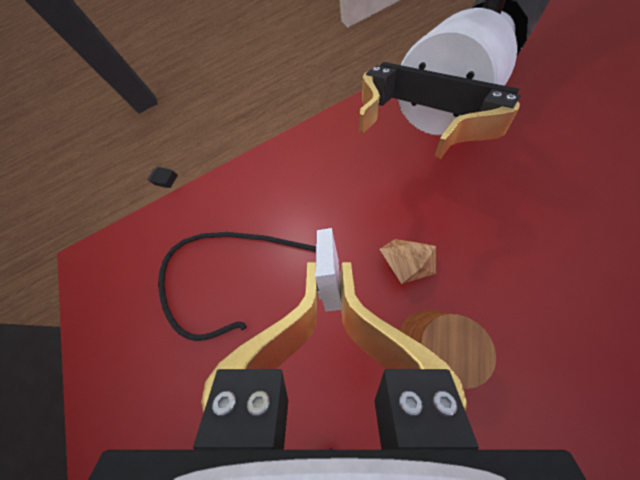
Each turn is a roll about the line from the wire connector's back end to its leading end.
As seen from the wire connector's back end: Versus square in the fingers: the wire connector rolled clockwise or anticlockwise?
Anticlockwise
